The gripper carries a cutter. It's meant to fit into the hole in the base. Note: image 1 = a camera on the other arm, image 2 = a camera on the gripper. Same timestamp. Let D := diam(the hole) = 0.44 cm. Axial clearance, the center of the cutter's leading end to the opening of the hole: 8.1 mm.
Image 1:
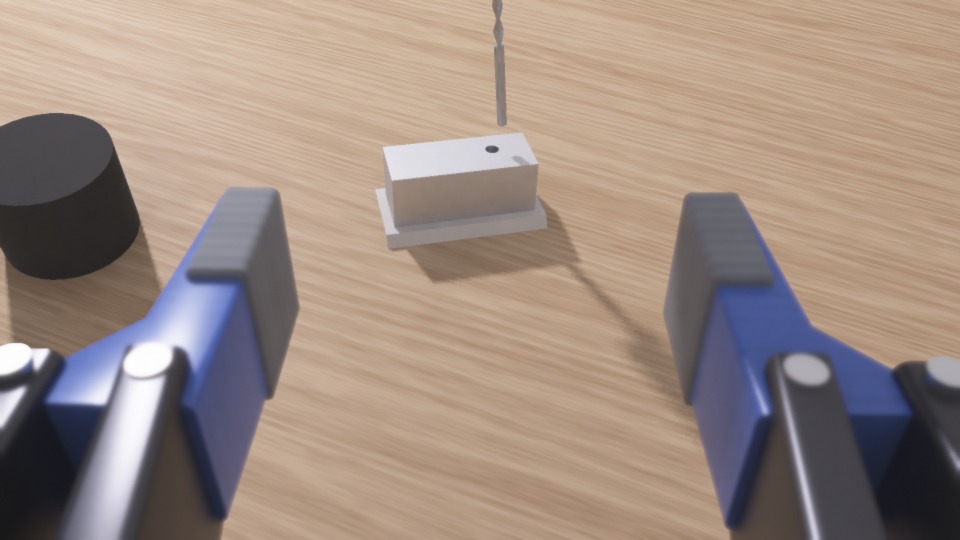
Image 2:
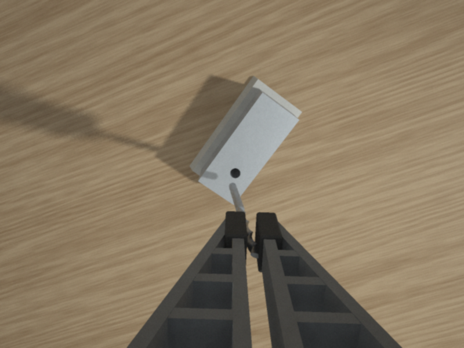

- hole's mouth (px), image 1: (492, 149)
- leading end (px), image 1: (502, 124)
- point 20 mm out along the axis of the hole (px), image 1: (494, 92)
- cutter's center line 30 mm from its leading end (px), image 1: (498, 29)
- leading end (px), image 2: (232, 186)
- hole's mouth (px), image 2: (235, 173)
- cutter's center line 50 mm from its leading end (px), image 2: (251, 243)
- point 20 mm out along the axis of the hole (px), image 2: (235, 188)
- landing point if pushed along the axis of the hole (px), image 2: (232, 179)
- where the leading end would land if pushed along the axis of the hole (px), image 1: (501, 147)

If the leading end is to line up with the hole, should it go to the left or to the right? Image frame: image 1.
left

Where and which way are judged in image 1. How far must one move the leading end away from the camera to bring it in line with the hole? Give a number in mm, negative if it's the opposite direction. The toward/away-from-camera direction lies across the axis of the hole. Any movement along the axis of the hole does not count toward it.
-1.5

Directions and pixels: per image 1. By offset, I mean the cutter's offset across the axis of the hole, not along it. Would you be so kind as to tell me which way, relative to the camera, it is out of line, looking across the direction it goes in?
Away from the camera

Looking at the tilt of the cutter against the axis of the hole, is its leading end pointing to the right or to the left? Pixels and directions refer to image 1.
right

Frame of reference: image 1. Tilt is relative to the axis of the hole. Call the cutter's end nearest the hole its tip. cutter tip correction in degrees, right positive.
-5

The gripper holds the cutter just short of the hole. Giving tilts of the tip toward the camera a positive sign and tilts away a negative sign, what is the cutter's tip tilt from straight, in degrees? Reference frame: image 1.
+4°

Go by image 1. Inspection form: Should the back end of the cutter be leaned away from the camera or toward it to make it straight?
The back end should be leaned 4° toward the camera.
